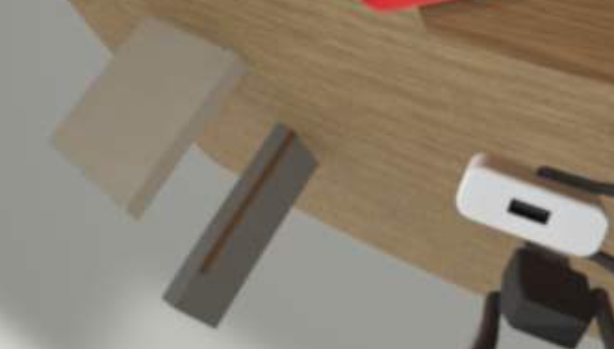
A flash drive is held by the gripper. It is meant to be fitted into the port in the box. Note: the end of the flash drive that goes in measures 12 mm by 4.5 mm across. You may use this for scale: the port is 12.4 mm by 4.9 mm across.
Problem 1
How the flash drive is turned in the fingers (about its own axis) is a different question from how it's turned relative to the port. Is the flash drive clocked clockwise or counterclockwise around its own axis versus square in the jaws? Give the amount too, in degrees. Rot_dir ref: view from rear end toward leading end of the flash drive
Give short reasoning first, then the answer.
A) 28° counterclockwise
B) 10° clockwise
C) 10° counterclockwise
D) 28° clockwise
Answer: Across its leading end, its midline runs from (521, 246) to (565, 265)
Square in the fingers, that would run from (518, 256) to (568, 254)
So it's rolled about 28° clockwise
Final answer: D

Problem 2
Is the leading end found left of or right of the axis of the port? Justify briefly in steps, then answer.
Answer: Leading end at (543, 255), port at (529, 212)
Gap along the axis ≈ 28.0 mm
Pushed straight in, it lands at (541, 219)
Its miss has a component of 11.8 px right
Scale that way ≈ 3.52 px/mm
Offset = 11.8 / 3.52 = 3.4 mm
Final answer: Right

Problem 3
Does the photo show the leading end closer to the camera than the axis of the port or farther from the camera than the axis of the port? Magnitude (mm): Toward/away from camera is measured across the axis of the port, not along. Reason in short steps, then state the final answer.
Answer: Leading end at (543, 255), port at (529, 212)
Gap along the axis ≈ 28.0 mm
Pushed straight in, it lands at (541, 219)
Its miss has a component of 7.5 px farther from the camera
Scale that way ≈ 3.27 px/mm
Offset = 7.5 / 3.27 = 2.3 mm
Final answer: Farther, 2.3 mm
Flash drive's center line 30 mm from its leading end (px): (547, 312)
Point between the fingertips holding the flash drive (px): (546, 294)
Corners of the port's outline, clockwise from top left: (511, 197), (552, 211), (546, 226), (505, 212)
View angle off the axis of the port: 18°
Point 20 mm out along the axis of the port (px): (529, 236)
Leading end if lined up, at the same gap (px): (529, 247)
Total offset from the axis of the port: 4.1 mm
